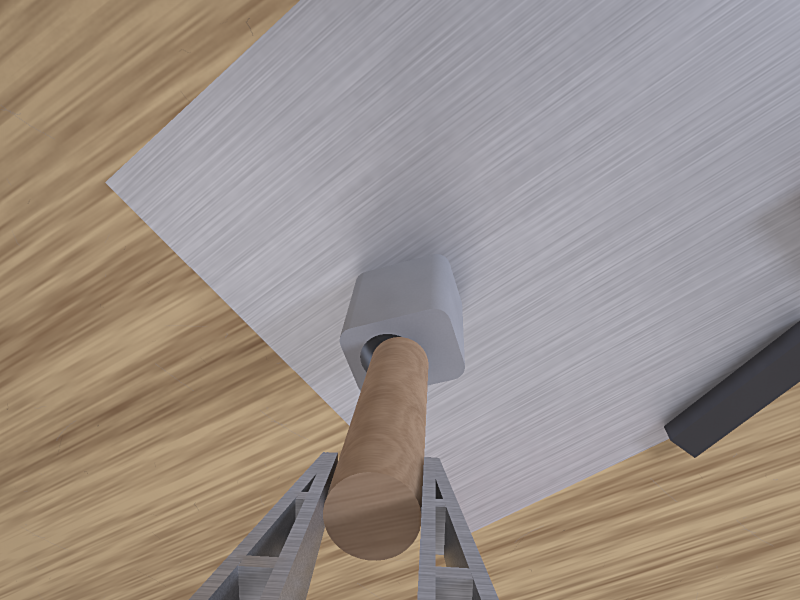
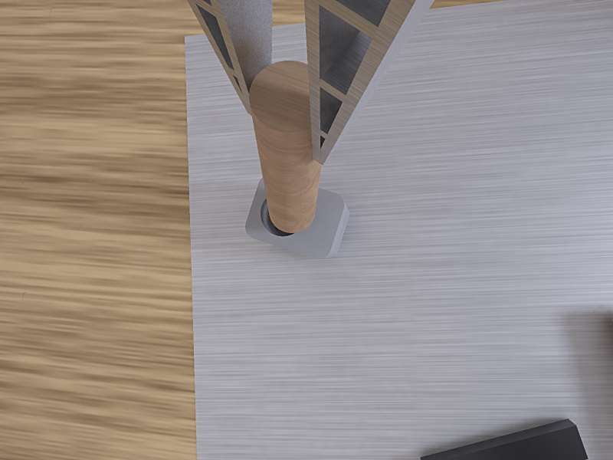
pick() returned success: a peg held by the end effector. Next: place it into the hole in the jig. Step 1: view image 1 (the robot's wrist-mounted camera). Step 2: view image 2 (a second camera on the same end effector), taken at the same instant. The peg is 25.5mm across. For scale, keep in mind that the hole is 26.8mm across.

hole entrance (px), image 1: (389, 358)
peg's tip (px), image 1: (399, 364)
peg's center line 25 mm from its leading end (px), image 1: (395, 385)
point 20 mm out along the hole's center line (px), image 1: (385, 384)
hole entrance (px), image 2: (283, 213)
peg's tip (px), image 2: (292, 210)
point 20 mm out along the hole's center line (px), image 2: (276, 209)
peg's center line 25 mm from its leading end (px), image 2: (291, 195)
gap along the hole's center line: 11.1 mm
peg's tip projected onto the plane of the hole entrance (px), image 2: (295, 212)
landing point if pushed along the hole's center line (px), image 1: (401, 350)
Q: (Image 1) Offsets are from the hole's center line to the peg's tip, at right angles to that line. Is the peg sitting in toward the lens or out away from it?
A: in
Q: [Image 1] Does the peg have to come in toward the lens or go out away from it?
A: out
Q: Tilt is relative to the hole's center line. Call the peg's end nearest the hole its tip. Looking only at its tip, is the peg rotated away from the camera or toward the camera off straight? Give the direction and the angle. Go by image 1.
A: Away from the camera, 15°
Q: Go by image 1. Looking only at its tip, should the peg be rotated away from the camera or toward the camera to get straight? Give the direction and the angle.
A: Toward the camera, 15°
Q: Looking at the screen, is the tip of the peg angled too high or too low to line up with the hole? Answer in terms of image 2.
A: Too low
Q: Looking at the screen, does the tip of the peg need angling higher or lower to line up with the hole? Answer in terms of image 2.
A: Higher
